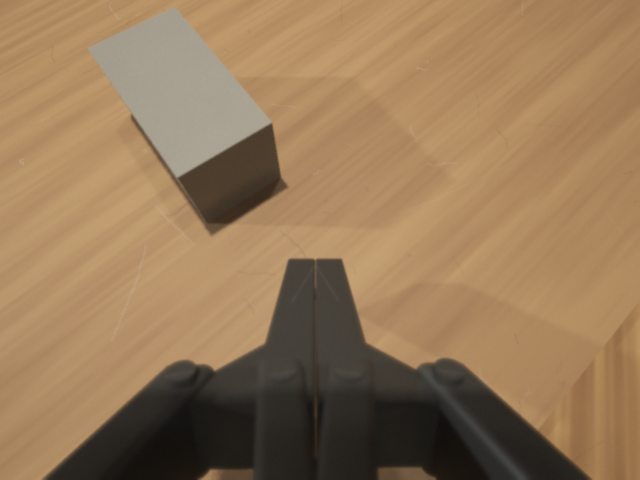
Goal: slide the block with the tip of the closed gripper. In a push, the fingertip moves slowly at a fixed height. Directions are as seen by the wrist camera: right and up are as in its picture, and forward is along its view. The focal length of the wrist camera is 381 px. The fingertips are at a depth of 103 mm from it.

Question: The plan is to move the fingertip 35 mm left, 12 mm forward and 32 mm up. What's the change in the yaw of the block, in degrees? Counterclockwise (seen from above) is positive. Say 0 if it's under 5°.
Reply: -14

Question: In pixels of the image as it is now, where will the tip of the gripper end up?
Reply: [199, 170]

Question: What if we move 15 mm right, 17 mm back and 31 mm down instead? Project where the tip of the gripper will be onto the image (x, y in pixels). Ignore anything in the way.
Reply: [380, 426]

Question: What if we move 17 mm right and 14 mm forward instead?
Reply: [369, 276]

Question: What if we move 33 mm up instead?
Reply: [315, 161]

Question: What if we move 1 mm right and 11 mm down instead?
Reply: [318, 323]

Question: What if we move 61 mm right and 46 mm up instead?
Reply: [541, 111]
